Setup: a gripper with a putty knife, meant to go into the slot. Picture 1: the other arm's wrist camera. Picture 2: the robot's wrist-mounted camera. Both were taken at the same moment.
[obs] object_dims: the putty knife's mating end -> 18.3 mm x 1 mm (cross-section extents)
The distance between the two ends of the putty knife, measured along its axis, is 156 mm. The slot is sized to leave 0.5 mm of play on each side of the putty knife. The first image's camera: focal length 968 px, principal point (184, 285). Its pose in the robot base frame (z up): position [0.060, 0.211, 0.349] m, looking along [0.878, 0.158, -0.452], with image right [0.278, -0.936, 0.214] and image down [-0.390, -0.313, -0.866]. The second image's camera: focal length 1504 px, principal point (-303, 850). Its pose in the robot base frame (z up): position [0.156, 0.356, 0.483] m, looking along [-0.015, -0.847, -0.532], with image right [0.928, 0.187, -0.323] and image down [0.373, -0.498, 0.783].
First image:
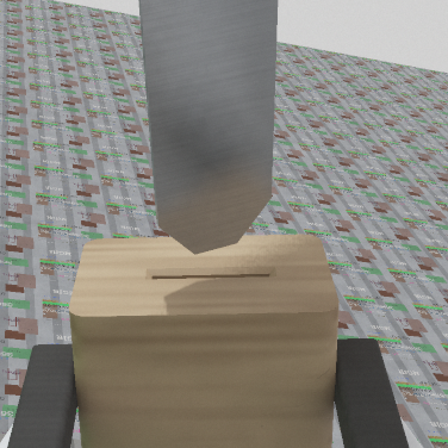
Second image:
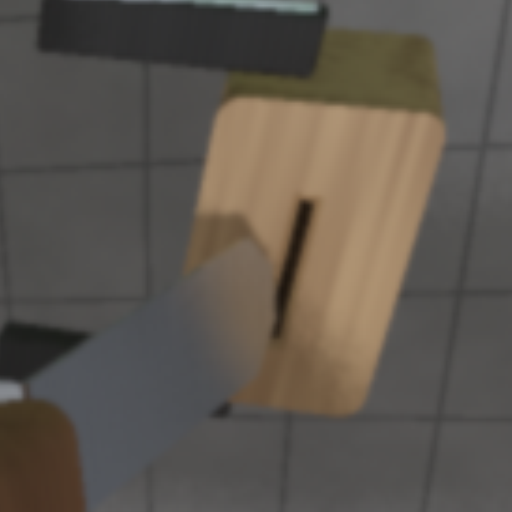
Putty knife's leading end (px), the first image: (215, 248)
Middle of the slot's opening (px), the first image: (210, 272)
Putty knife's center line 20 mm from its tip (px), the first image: (213, 148)
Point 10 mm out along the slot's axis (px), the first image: (209, 215)
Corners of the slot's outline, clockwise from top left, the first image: (151, 271), (269, 268), (270, 274), (151, 276)
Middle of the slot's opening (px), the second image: (288, 274)
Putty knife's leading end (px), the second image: (272, 291)
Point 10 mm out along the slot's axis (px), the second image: (286, 300)
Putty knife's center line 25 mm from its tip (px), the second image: (196, 347)
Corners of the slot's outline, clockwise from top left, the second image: (299, 201), (315, 203), (279, 342), (264, 340)
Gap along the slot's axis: 5.2 mm
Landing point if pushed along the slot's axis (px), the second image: (274, 278)
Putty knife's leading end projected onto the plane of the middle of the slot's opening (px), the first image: (215, 277)

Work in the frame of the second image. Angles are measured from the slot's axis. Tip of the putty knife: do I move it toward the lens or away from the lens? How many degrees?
Toward the lens, 3°

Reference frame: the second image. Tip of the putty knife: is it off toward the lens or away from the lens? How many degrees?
Away from the lens, 3°

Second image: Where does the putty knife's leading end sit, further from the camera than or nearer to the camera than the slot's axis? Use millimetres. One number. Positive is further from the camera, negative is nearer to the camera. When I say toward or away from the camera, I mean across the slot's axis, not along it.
+0.5

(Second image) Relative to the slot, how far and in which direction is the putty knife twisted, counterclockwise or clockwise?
It's twisted 19° counterclockwise.

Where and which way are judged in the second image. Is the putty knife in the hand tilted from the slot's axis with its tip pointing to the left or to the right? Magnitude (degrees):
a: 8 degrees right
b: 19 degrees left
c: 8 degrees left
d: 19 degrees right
d

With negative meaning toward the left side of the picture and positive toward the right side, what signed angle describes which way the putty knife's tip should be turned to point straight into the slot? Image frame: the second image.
-19°
